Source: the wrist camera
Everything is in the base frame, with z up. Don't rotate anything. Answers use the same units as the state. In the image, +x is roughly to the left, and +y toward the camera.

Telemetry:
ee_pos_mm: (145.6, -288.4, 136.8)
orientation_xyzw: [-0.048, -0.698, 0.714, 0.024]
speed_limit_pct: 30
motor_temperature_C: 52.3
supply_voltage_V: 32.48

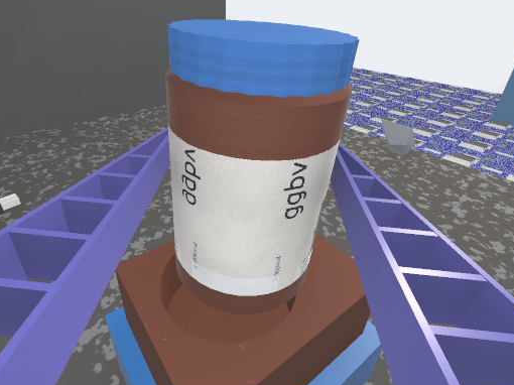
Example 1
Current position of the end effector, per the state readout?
(145.6, -288.4, 136.8)

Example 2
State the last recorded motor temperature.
52.3 C

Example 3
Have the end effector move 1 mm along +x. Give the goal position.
(146.6, -288.4, 136.8)
